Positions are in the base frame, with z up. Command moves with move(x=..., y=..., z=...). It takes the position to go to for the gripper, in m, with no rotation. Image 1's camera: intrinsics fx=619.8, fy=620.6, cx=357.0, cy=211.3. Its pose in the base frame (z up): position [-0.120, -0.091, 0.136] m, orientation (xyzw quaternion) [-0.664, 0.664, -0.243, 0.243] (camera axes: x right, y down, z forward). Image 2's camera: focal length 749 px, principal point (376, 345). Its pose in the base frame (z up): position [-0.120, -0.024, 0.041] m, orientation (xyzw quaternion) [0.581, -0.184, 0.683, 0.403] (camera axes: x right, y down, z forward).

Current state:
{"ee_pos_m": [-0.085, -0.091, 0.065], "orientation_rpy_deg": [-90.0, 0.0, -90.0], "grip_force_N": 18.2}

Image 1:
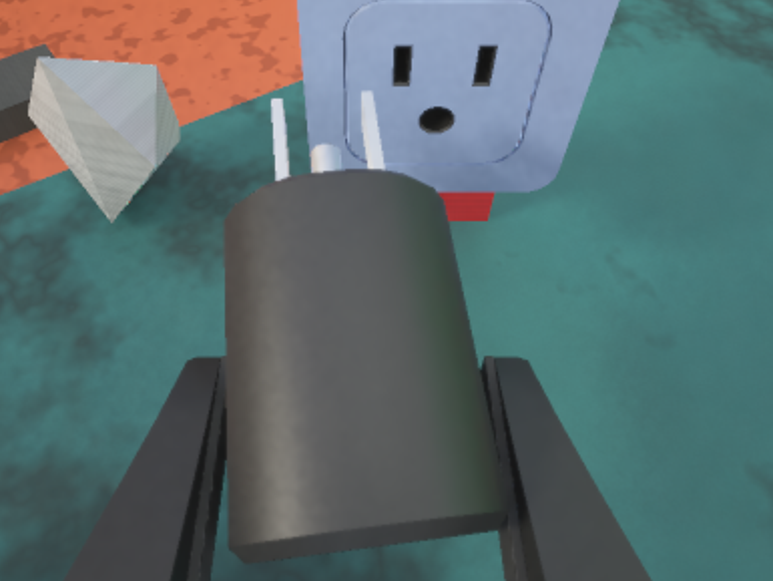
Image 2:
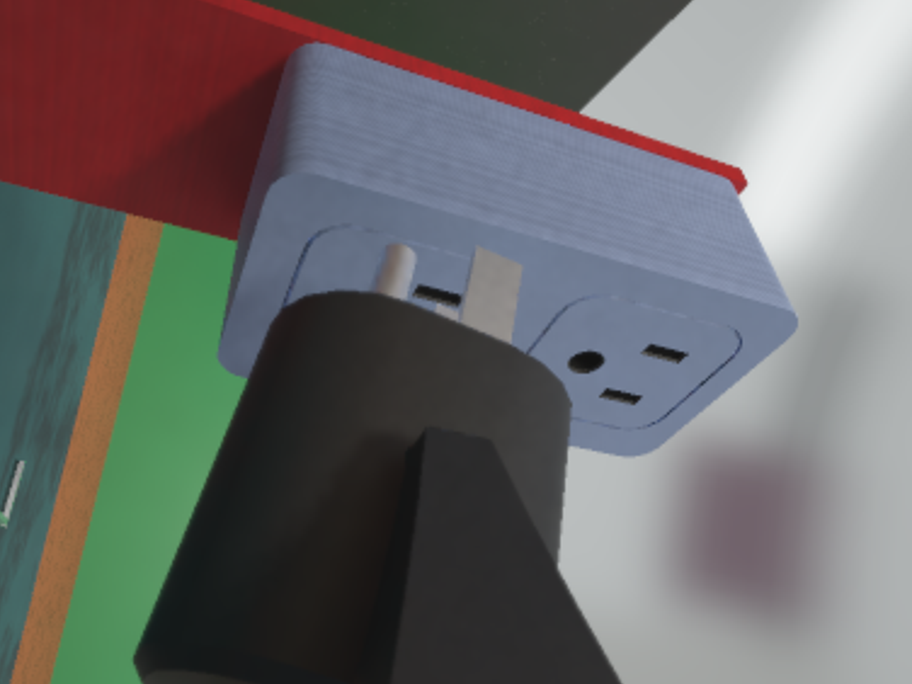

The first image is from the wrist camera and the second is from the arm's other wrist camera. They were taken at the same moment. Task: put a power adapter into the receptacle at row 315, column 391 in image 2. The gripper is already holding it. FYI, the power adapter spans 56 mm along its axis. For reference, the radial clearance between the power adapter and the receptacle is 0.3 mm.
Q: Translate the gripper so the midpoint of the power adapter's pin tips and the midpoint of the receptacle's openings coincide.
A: move(x=-0.077, y=-0.109, z=0.065)
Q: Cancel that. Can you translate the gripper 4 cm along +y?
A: move(x=-0.085, y=-0.051, z=0.065)
